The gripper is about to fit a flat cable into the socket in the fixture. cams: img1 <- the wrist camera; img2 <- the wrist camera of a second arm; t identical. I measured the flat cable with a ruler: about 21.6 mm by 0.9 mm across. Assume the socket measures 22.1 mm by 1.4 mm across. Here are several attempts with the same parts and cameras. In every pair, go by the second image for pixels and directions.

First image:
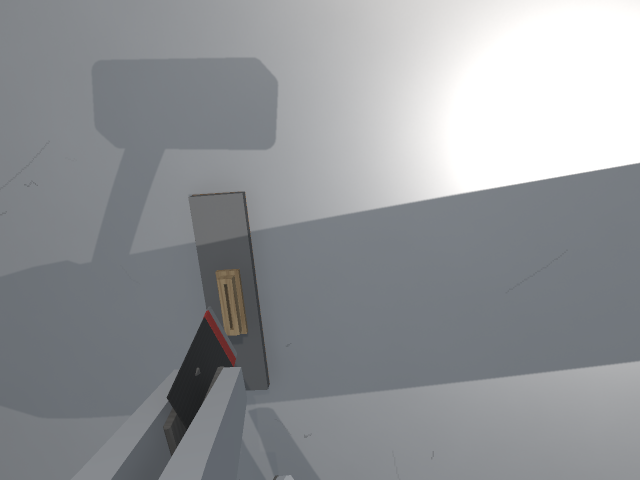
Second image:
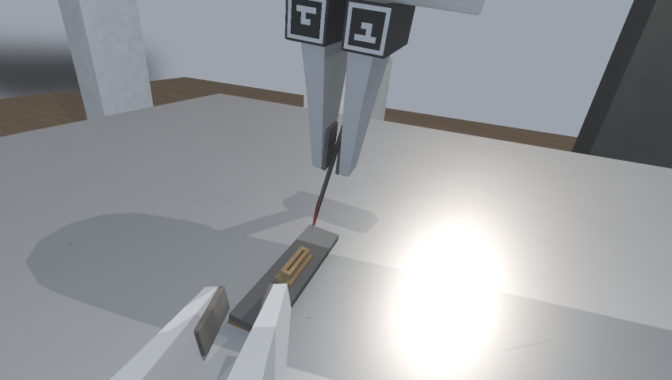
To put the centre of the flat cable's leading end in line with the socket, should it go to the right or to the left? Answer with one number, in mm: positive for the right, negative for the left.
-7.1

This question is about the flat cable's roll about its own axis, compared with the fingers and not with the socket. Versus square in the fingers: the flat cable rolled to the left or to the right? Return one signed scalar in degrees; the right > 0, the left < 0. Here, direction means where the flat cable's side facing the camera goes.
20

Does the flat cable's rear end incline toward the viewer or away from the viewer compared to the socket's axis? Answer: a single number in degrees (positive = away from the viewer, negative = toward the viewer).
-2

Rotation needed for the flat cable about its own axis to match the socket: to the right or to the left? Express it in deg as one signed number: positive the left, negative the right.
20

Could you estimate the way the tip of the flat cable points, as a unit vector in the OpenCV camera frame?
[-0.28, 0.83, 0.48]

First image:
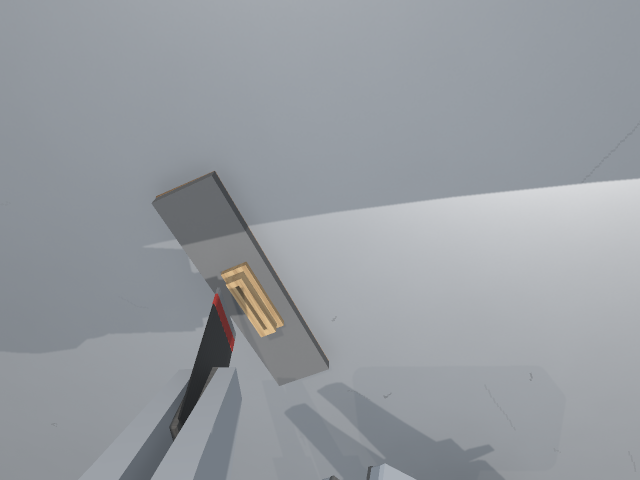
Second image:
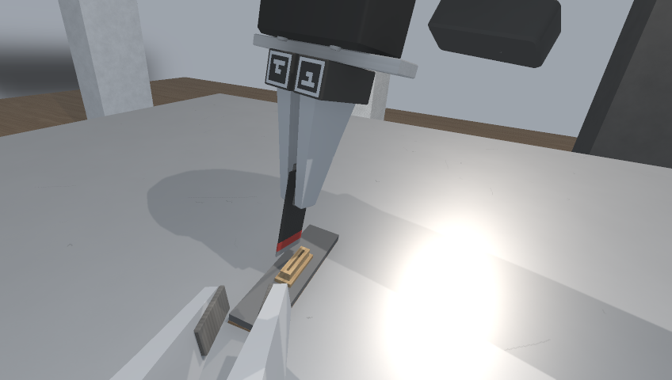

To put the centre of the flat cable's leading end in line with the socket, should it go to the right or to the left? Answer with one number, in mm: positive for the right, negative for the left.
5.7

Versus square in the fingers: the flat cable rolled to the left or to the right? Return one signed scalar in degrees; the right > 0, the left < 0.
5

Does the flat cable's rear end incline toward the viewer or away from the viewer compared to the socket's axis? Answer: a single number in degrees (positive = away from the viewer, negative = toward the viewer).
0

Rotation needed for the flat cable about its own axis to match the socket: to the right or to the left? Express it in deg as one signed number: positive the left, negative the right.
-14

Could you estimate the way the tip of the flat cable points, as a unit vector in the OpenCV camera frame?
[-0.20, 0.87, 0.46]

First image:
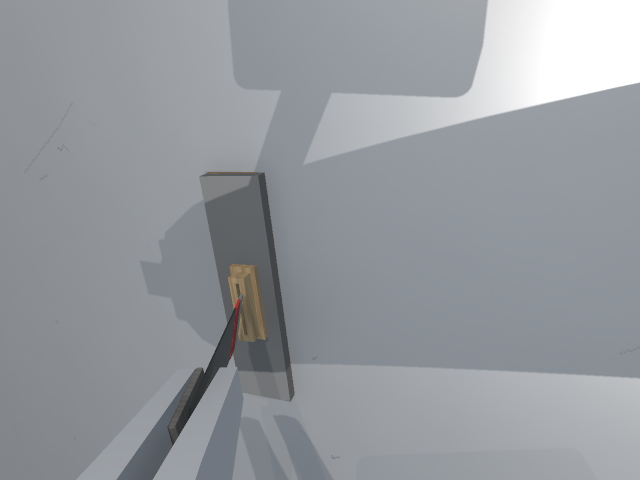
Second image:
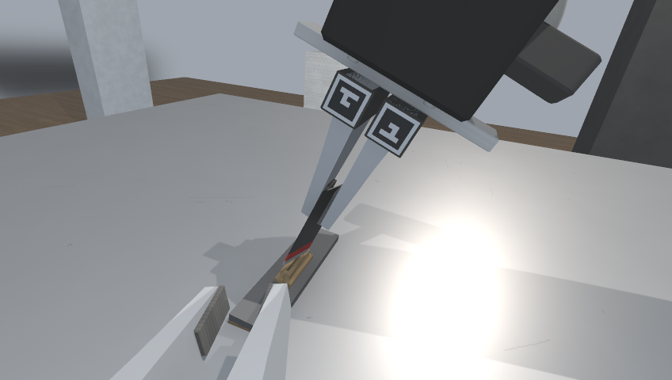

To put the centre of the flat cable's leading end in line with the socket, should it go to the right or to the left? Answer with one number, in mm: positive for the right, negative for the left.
0.7

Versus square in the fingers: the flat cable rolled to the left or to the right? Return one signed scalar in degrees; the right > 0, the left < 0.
-16

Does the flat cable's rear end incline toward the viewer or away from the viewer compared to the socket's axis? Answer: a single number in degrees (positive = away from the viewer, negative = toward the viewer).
-7

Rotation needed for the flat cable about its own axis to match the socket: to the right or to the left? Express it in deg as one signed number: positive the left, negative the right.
-16

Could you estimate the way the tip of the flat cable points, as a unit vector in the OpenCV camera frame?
[-0.42, 0.75, 0.52]

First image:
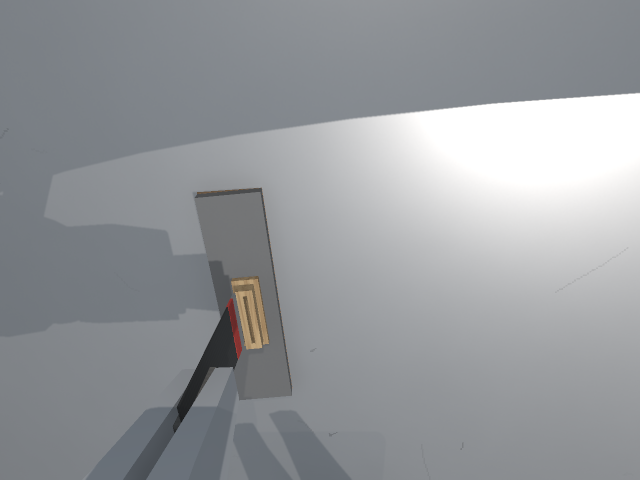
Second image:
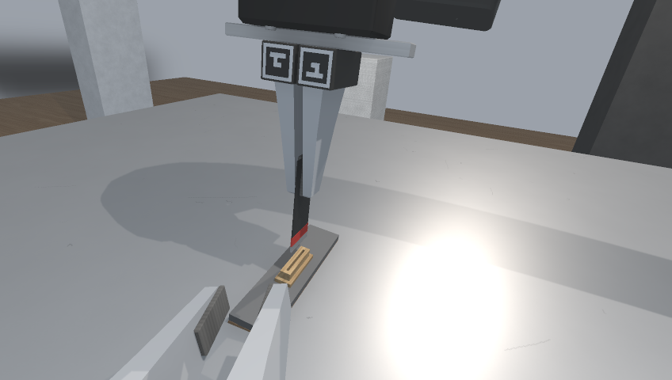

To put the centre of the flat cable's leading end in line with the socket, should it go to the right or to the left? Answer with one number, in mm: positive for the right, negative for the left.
-0.4

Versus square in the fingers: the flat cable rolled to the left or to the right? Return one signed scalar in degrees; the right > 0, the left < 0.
0

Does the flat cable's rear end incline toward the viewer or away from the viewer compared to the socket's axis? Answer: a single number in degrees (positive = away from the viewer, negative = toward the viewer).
4

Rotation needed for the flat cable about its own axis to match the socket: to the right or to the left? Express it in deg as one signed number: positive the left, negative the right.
0

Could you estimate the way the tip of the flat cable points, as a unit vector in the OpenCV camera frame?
[-0.11, 0.91, 0.39]
